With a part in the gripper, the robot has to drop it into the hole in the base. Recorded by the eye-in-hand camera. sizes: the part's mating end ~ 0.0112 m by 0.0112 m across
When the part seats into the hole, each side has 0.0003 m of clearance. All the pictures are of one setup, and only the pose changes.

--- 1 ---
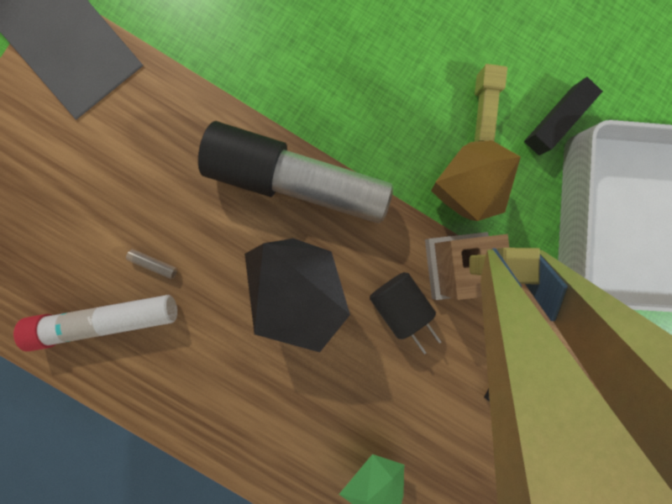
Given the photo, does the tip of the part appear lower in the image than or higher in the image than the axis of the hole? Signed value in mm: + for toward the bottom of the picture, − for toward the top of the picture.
4.0
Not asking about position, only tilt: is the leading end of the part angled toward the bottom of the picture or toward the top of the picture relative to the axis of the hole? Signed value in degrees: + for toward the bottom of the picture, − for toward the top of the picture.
0.4
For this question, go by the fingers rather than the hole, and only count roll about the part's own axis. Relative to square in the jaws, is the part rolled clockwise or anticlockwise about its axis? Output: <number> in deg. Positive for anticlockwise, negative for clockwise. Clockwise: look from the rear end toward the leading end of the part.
0.0
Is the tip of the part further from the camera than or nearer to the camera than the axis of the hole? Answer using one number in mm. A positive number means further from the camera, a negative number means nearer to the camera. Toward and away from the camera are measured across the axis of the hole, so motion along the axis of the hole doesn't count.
-1.3
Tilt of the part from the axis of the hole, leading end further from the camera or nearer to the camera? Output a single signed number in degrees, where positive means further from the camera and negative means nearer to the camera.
3.8
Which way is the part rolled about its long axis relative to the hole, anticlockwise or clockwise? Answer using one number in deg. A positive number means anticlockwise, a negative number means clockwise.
-7.1
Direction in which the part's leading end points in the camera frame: [0.03, 0.02, 1.00]

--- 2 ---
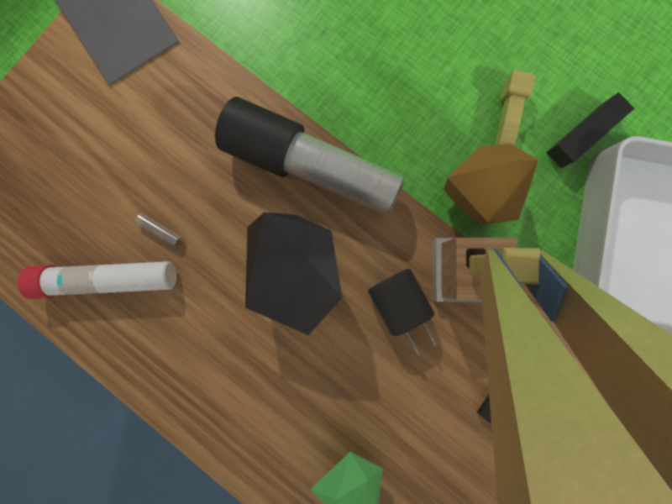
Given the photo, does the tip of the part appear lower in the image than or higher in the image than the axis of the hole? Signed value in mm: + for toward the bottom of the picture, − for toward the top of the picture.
4.1
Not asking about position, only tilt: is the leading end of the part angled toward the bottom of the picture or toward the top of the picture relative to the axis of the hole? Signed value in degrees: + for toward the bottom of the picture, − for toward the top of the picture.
-2.3
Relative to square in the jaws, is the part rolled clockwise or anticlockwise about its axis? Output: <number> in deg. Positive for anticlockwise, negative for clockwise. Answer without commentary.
0.0
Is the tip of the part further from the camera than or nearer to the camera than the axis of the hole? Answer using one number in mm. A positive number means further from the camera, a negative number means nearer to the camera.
-1.0
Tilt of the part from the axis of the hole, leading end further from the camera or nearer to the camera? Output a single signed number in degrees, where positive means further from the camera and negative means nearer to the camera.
1.1
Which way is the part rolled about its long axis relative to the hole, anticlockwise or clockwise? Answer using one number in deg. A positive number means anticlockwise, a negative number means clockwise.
0.0
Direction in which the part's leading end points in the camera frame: [0.03, 0.02, 1.00]

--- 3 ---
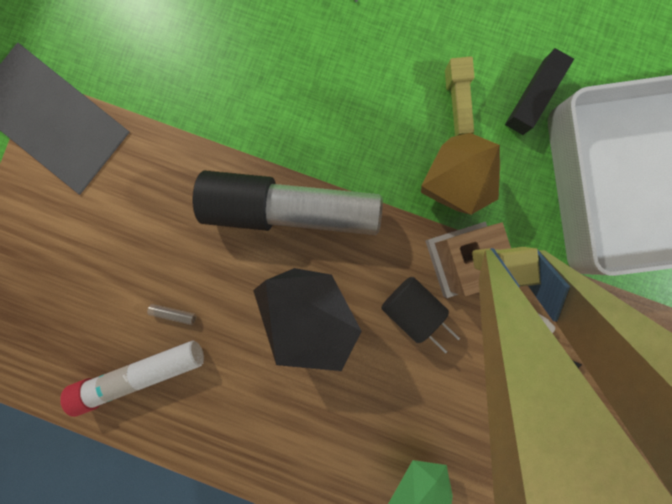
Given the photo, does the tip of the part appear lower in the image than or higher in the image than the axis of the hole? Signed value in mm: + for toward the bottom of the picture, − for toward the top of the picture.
3.8
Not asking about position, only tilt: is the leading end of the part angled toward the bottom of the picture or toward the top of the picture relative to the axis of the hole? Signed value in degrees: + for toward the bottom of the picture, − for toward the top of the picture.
-5.1
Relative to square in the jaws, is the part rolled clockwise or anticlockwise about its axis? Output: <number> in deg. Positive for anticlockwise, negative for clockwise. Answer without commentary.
8.4
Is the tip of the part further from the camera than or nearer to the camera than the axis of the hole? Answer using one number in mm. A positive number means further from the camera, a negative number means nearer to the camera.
1.2
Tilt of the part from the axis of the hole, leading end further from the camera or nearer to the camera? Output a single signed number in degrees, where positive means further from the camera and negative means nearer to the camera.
2.9
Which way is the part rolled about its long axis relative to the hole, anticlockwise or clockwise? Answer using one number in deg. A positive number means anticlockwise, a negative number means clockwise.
-9.9
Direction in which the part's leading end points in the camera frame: [0.07, -0.07, 1.00]

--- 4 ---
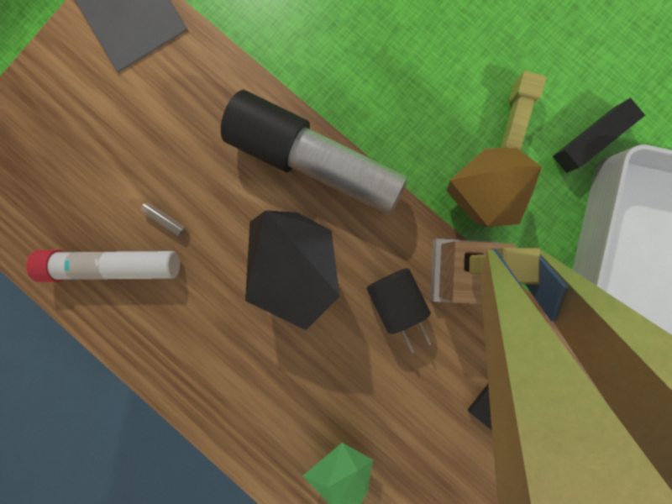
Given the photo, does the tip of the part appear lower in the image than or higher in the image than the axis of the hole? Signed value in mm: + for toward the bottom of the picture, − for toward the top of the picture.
1.5
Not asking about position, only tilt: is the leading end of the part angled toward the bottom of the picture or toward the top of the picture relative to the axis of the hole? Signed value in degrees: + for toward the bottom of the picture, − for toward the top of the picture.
0.0
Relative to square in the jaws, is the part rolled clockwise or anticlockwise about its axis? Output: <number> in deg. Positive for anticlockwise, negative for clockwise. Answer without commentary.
0.0
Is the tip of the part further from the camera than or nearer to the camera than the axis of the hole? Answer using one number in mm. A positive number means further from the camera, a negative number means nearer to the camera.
0.1
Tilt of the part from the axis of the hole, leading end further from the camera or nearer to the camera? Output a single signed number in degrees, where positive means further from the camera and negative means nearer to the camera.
0.0
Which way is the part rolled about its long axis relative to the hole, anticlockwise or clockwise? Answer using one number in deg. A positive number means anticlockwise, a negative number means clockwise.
2.4
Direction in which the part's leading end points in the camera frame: [0.03, 0.02, 1.00]
